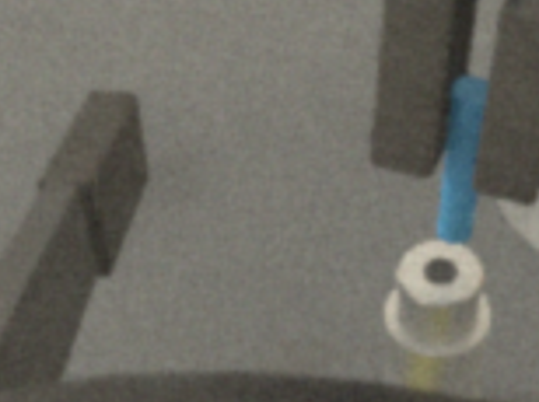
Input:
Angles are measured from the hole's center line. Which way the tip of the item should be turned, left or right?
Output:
It should be turned to the right.
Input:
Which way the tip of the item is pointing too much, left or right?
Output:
It points too much to the left.
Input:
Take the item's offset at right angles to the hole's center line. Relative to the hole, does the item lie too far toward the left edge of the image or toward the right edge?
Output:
It lies too far toward the right edge.
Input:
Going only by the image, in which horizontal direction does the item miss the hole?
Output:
Rightward
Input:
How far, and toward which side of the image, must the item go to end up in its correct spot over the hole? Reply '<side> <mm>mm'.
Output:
left 1.7mm
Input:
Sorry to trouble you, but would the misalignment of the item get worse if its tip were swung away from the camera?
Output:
Yes
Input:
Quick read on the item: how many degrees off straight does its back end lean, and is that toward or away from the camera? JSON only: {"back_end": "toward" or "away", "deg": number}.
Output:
{"back_end": "toward", "deg": 3}
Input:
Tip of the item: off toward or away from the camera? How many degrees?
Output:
Away, 3°
